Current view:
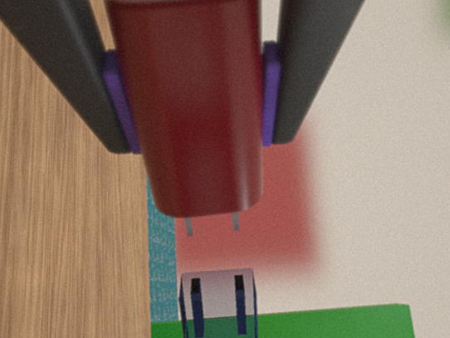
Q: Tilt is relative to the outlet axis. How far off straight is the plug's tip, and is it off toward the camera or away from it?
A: 18.5°, away from the camera

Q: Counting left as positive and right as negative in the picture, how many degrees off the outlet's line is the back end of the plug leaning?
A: 1.9°

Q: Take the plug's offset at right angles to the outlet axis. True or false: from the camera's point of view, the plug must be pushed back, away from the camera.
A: False
